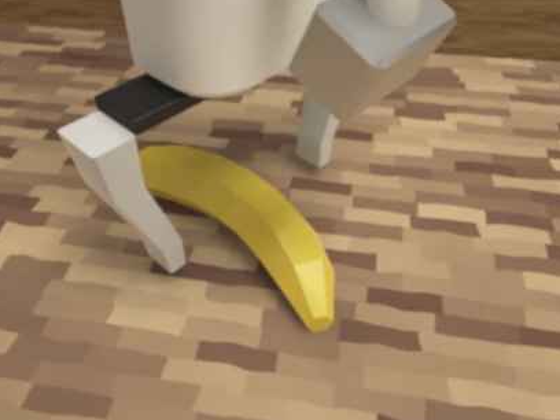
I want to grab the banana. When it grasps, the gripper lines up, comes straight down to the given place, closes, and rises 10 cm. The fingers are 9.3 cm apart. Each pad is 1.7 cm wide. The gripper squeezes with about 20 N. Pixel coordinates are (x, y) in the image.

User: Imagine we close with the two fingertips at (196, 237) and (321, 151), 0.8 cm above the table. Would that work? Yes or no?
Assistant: Yes
